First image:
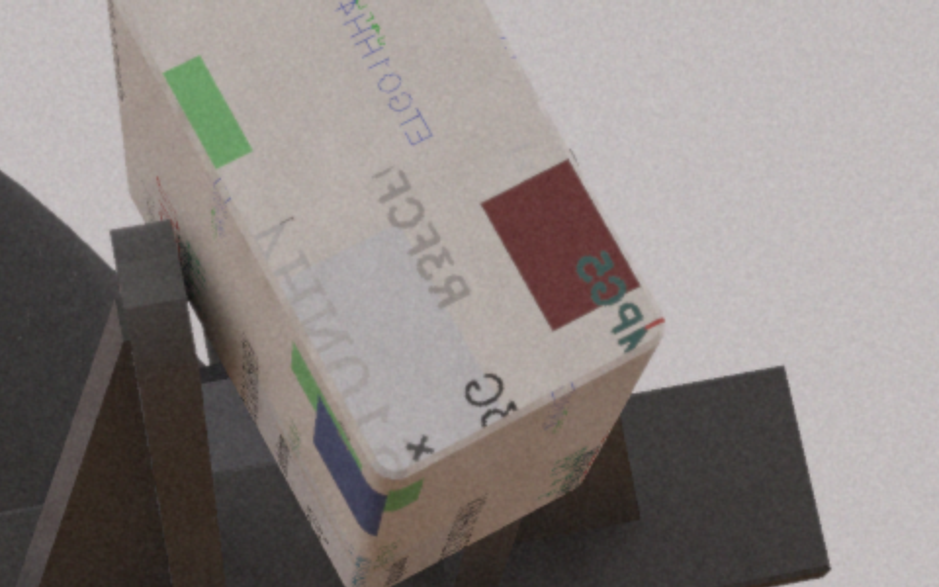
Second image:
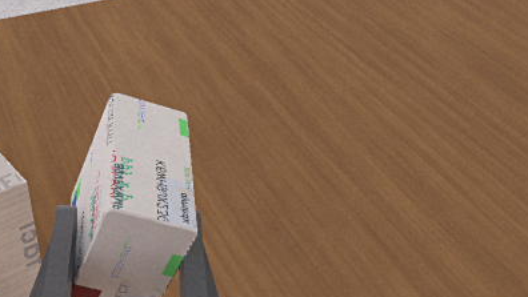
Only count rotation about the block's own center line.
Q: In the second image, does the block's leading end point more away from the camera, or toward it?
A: away

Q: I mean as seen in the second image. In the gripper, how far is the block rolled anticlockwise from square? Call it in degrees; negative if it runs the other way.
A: -17

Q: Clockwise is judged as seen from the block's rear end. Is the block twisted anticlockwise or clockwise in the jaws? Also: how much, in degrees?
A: 17° clockwise

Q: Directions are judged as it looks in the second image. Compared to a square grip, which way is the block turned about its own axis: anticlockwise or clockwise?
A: clockwise

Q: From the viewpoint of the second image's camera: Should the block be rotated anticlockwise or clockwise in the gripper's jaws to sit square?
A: anticlockwise
